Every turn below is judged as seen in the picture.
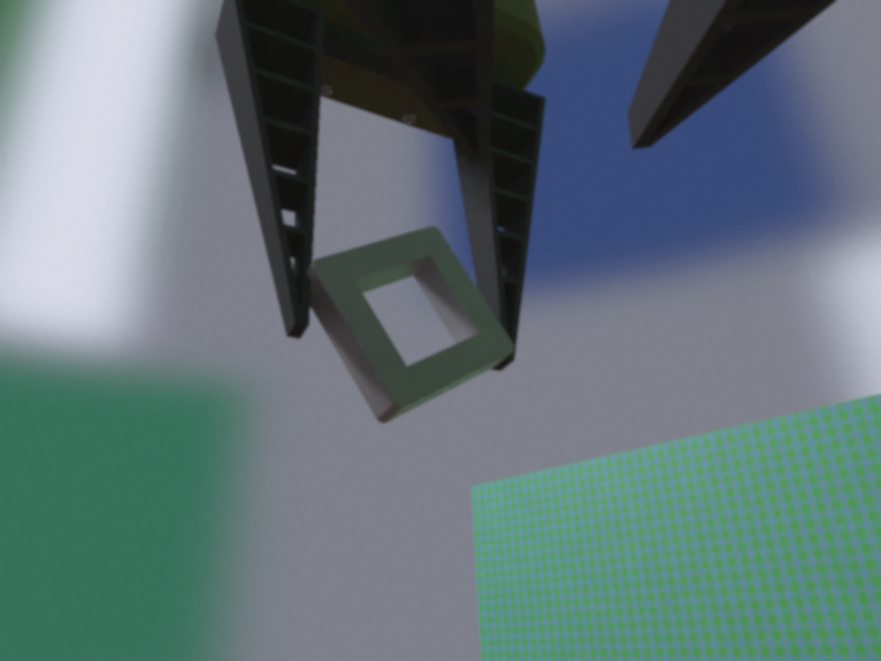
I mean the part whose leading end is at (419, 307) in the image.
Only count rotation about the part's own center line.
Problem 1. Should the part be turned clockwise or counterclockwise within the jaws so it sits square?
Clockwise

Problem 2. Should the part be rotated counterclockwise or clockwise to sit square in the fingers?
Clockwise
